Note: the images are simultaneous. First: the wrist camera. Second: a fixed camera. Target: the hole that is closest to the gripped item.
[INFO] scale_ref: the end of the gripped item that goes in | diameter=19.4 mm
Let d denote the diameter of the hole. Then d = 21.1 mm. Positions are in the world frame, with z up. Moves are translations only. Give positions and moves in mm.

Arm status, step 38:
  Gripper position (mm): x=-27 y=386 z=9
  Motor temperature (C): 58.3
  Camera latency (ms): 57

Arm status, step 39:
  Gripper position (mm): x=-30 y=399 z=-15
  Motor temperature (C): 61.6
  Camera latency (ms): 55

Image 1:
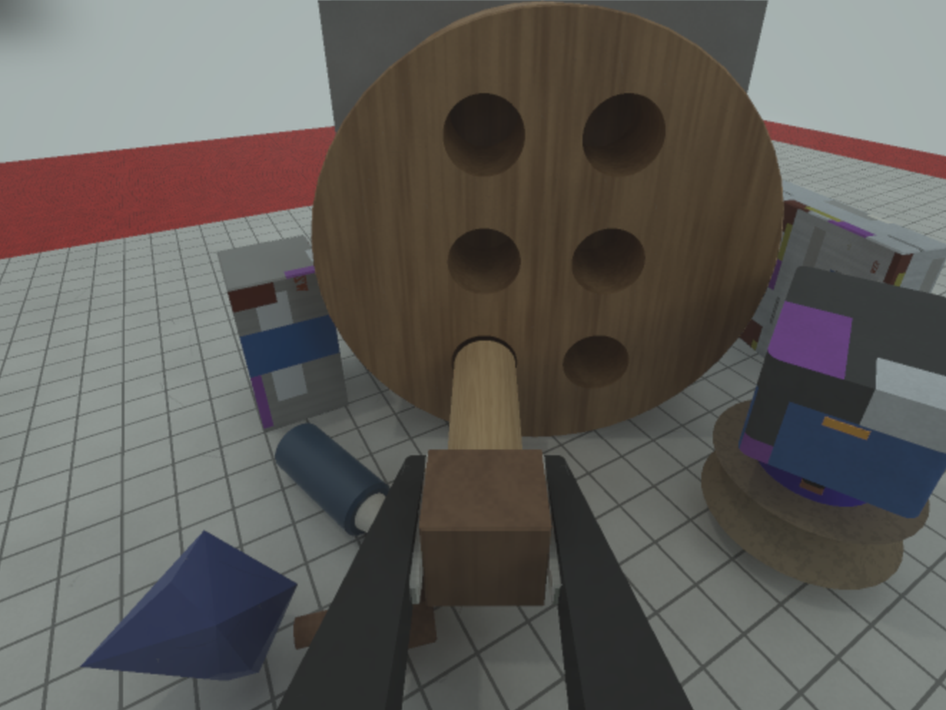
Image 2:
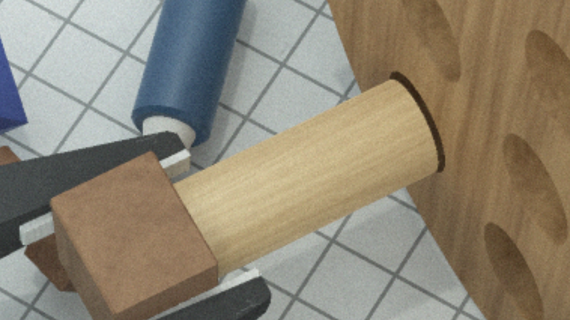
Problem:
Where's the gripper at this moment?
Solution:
x=-30 y=399 z=-15
